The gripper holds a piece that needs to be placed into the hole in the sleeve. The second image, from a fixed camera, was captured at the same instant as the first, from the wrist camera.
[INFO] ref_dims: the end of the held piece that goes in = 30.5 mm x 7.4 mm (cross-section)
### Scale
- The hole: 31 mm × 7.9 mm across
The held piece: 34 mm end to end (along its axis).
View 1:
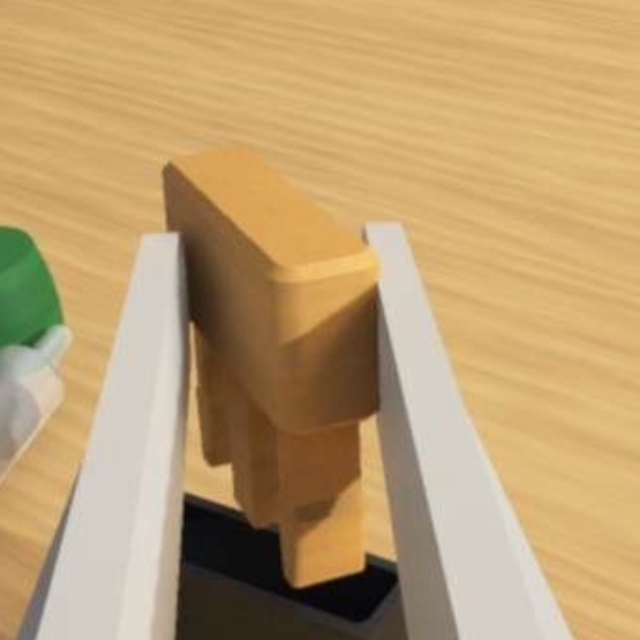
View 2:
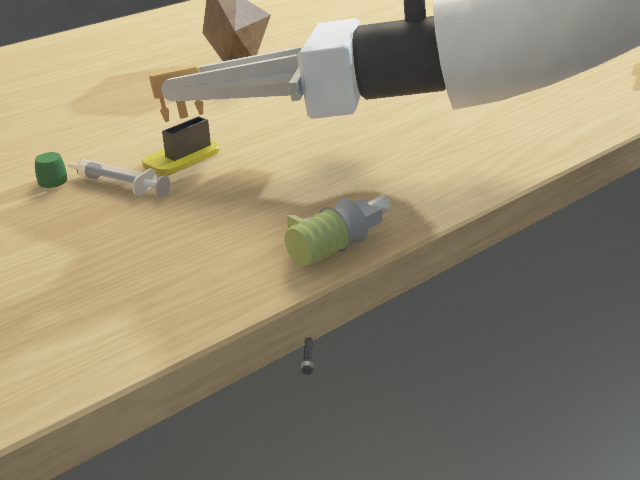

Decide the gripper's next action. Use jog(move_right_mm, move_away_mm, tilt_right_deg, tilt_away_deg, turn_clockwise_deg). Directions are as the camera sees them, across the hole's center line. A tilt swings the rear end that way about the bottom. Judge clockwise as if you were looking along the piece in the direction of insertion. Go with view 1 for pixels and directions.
jog(-3.2, -0.9, -6, -7, -34)

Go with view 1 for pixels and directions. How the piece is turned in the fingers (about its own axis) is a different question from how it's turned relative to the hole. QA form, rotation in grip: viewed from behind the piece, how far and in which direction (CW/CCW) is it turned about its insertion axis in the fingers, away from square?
20° CCW

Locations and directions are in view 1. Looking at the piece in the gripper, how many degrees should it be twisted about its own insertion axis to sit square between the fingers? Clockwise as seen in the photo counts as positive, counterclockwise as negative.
20°
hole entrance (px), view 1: (255, 555)
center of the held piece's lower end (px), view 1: (278, 508)
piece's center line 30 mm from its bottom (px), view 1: (263, 236)
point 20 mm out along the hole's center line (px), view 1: (225, 398)
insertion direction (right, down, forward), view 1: [0.12, 0.85, 0.52]
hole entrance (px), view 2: (185, 125)
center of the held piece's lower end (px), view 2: (184, 117)
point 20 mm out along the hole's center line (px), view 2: (182, 98)
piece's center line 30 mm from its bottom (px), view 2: (174, 75)
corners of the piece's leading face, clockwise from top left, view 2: (164, 119), (202, 111), (203, 114), (165, 122)
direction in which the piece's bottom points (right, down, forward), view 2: [0.15, 0.90, 0.41]
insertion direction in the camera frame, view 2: [0.04, 0.86, 0.51]
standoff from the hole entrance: 0.005 m
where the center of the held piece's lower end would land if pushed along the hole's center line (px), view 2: (184, 123)
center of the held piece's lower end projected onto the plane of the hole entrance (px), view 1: (284, 543)
